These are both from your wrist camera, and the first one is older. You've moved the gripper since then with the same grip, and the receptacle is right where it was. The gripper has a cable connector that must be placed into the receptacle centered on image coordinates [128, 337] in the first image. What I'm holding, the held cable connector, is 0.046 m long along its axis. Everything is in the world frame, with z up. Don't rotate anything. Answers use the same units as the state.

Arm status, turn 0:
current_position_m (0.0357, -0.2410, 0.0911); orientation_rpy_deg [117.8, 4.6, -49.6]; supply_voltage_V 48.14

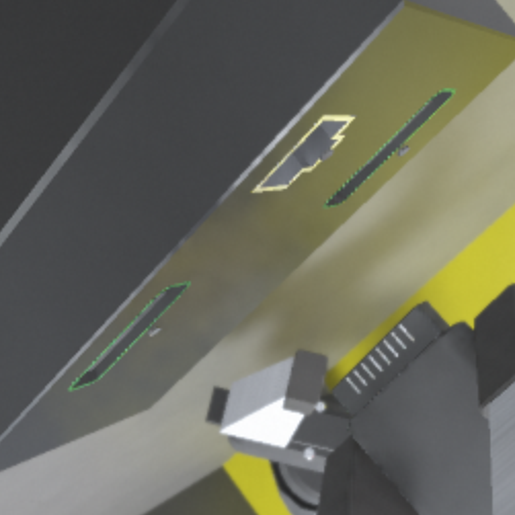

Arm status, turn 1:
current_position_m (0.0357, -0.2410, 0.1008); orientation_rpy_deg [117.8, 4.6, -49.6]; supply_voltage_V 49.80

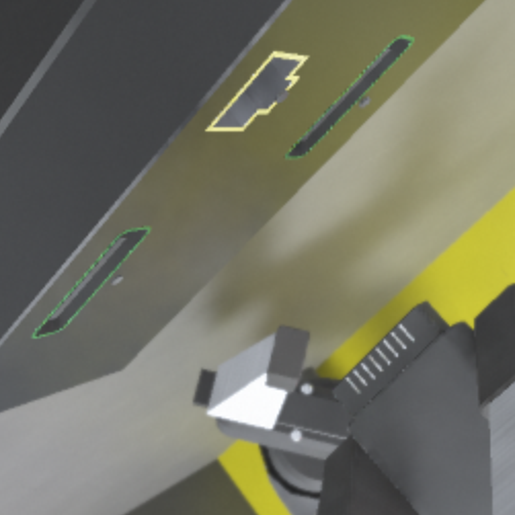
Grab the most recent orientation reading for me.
[117.8, 4.6, -49.6]
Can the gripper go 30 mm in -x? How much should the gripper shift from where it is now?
(-0.0300, 0.0000, 0.0000)
